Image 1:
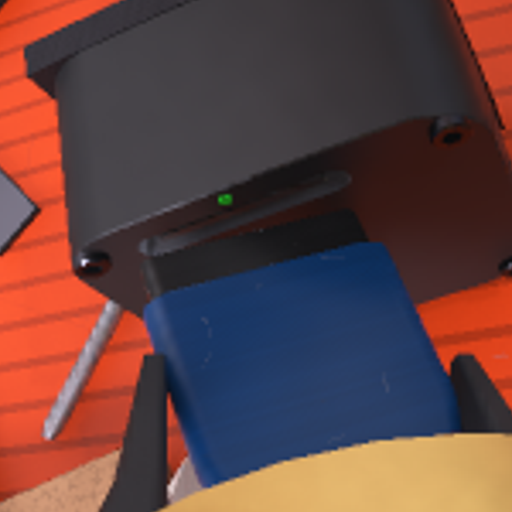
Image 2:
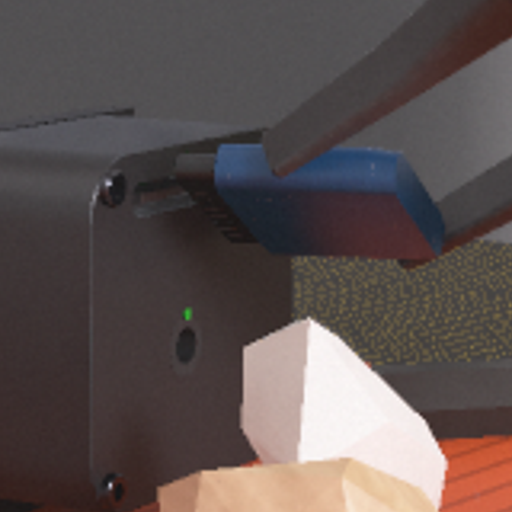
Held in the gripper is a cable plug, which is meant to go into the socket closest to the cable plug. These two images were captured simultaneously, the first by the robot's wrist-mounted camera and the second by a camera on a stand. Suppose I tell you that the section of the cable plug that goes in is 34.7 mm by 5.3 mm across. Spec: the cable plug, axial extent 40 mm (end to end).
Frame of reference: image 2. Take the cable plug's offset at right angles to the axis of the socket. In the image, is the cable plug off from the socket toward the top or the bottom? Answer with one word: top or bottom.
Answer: bottom
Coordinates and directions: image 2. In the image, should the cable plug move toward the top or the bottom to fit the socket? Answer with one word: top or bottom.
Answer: top
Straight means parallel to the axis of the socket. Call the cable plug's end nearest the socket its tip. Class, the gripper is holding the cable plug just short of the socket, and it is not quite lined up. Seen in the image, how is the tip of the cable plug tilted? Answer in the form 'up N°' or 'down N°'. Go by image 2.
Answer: down 3°
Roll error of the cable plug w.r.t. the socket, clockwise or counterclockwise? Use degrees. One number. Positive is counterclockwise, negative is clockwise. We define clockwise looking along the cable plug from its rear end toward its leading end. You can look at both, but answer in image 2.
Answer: -29
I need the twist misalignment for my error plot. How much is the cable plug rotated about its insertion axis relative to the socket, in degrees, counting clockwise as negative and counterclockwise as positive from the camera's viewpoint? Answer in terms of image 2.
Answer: -29°
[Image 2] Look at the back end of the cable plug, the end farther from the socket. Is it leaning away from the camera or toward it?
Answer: Away
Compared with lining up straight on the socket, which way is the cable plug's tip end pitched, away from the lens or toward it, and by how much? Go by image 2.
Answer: Toward the lens, 11°
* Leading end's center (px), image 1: (249, 241)
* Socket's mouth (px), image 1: (241, 214)
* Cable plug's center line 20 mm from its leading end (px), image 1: (295, 351)
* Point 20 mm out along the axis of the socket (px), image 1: (263, 334)
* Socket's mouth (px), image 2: (186, 190)
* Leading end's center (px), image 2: (205, 199)
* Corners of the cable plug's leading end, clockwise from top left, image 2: (177, 149), (236, 219), (232, 246), (172, 177)
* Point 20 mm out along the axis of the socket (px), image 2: (283, 198)
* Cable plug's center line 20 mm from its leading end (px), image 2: (312, 202)
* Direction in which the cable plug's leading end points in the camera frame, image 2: [-0.97, -0.03, 0.23]
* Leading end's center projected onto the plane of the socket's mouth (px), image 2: (186, 197)
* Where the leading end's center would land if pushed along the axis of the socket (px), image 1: (245, 218)
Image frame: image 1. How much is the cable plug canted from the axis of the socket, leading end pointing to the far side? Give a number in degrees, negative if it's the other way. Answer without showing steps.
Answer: 5
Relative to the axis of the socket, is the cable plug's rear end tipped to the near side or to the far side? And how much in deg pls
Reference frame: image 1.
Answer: 5 degrees to the near side
